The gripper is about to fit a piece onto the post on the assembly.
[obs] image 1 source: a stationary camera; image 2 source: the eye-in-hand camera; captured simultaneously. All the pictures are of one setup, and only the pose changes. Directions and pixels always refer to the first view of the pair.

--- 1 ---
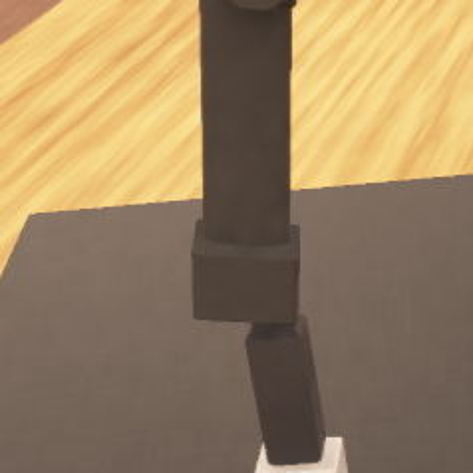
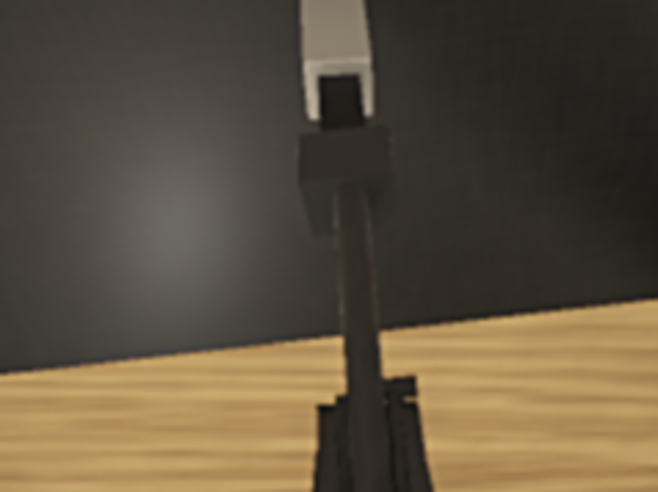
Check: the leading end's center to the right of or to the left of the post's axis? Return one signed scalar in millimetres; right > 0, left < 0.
-4.1
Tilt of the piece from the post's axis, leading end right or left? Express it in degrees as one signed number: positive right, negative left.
-9
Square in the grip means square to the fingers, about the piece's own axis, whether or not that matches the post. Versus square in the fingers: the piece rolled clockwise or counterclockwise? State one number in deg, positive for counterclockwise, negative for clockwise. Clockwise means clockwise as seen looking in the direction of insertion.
+7
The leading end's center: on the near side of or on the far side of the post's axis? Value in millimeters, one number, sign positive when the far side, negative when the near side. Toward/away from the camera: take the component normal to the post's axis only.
+1.1
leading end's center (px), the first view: [247, 303]
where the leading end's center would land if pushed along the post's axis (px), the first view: [251, 323]

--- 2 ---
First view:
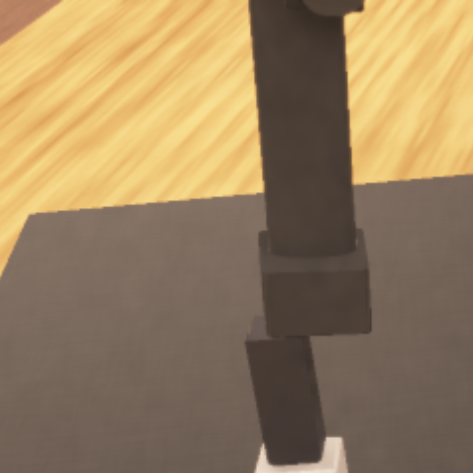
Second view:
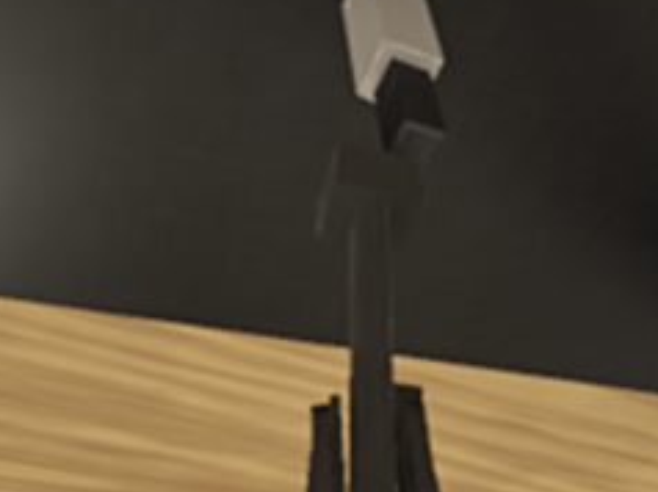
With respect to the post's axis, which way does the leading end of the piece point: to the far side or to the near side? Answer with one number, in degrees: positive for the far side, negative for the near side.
+4
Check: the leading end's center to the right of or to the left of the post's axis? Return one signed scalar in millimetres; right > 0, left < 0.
+7.5
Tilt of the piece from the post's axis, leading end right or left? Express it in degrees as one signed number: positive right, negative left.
-5
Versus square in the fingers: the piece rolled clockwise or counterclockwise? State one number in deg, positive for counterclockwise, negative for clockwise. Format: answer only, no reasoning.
-16
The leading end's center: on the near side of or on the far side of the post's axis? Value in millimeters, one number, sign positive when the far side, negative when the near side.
-9.0
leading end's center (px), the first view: [317, 314]
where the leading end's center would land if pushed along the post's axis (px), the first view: [320, 335]

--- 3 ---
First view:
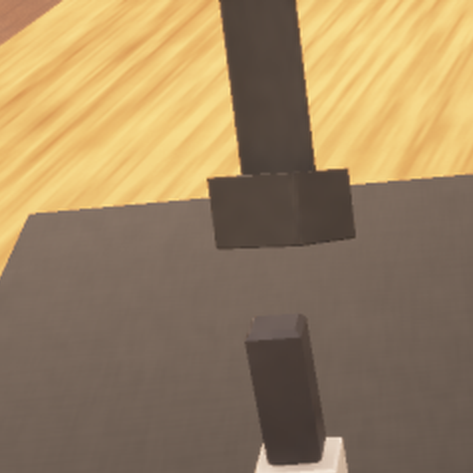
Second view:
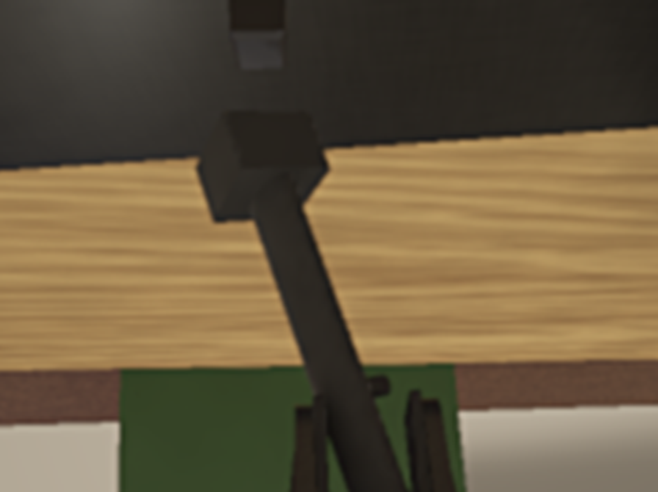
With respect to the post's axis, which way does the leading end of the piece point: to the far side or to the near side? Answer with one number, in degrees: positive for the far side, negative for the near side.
-16
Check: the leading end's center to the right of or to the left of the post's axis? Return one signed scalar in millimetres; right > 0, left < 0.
+4.4
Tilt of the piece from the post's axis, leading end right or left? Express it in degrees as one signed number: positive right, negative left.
-3
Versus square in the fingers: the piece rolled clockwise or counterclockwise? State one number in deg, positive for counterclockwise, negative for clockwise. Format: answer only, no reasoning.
-27
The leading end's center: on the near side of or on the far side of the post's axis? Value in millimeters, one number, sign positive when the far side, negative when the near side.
-3.1
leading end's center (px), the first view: [287, 243]
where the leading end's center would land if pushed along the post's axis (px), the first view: [300, 326]

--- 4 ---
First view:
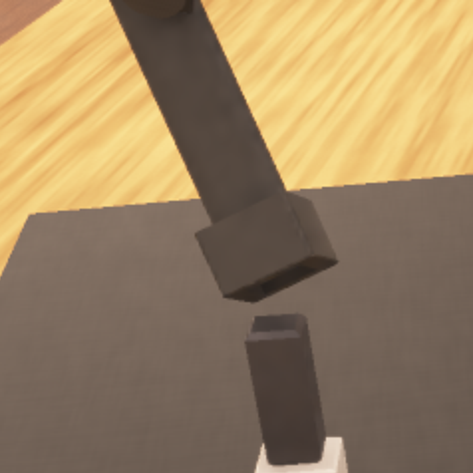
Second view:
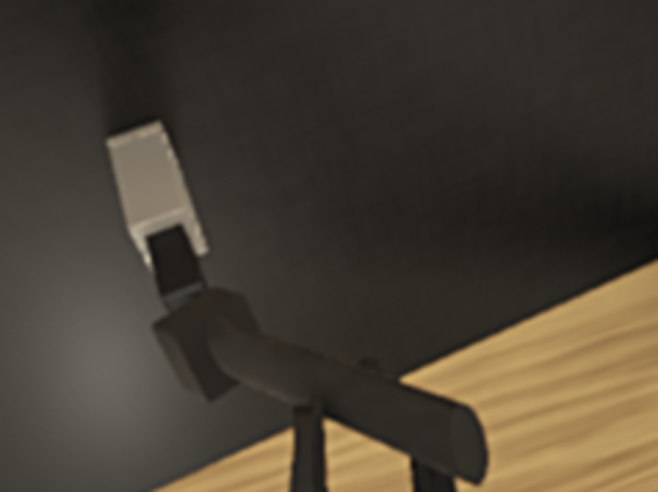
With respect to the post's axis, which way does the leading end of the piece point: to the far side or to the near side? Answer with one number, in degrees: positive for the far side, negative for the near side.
-30
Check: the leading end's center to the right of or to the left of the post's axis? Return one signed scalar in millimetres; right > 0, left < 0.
+2.7
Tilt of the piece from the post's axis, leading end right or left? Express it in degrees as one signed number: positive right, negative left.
+15
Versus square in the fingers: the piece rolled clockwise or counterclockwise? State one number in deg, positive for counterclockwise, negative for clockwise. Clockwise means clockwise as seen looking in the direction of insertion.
+21
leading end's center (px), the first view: [282, 280]
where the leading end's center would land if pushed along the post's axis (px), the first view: [289, 321]

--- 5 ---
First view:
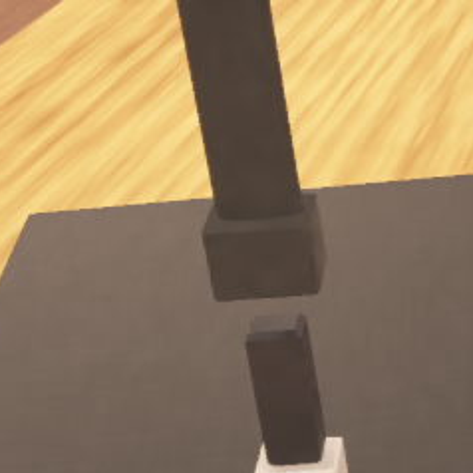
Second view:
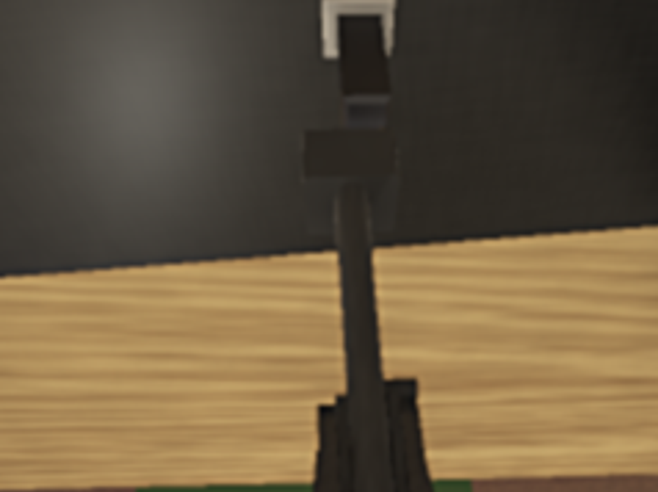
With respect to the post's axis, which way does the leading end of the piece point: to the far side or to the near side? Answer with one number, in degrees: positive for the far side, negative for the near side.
0
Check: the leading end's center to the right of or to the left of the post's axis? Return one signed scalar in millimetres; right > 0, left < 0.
+0.8
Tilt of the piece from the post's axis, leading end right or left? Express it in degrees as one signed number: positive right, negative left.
0
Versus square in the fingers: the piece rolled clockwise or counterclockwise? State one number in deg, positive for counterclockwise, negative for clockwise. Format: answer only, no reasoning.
0
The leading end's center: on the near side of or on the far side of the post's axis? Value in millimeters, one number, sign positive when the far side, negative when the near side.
-4.7
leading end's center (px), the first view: [272, 279]
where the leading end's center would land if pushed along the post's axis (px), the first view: [281, 331]

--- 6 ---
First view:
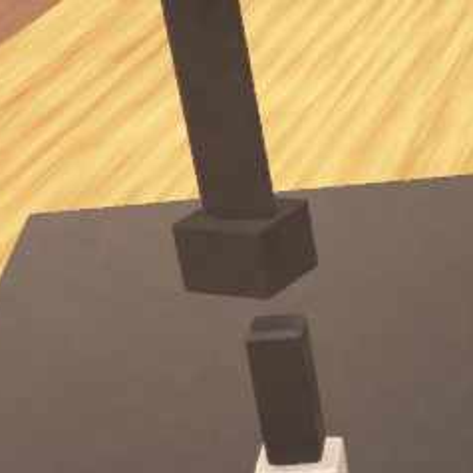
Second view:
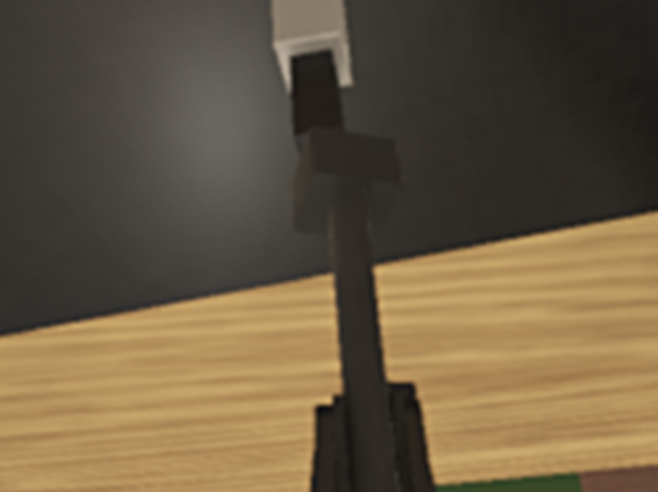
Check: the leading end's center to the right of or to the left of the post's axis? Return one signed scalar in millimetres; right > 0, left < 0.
-2.5
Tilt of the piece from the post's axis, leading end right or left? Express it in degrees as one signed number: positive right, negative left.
0
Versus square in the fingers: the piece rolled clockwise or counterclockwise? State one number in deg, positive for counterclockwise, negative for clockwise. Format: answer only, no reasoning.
-16
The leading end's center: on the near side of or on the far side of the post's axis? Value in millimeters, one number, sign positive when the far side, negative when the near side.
+5.2
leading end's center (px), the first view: [252, 278]
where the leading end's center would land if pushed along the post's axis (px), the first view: [259, 314]
